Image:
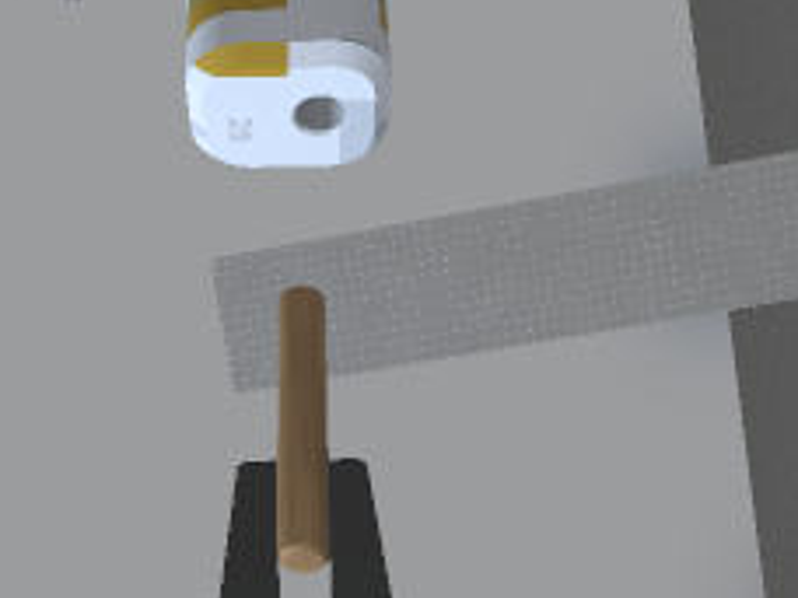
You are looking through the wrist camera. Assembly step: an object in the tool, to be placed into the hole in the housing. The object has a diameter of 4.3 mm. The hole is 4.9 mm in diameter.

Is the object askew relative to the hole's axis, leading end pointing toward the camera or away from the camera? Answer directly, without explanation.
Away
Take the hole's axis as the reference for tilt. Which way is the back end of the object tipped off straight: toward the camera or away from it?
The back end is tipped toward the camera.
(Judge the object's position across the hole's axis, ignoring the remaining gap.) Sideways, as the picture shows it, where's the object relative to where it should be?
Too far left
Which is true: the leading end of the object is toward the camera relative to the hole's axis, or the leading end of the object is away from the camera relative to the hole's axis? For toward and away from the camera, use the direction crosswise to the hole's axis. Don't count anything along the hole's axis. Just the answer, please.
Away
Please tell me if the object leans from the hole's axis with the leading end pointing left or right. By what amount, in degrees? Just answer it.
Right, 0.8°
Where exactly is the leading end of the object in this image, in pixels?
(301, 298)
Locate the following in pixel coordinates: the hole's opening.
(321, 116)
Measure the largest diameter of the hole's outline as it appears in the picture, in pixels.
52 px
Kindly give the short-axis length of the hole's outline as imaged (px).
35 px
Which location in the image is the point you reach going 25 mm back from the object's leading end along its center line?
(303, 531)
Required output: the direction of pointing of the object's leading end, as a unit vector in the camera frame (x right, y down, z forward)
[-0.01, -0.84, 0.54]
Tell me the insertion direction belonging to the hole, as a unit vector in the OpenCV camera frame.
[-0.02, -0.91, 0.42]
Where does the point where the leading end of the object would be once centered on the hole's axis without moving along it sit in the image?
(326, 268)
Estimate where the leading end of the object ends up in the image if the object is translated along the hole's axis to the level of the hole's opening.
(297, 149)
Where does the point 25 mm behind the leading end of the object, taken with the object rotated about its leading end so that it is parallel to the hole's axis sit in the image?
(308, 550)
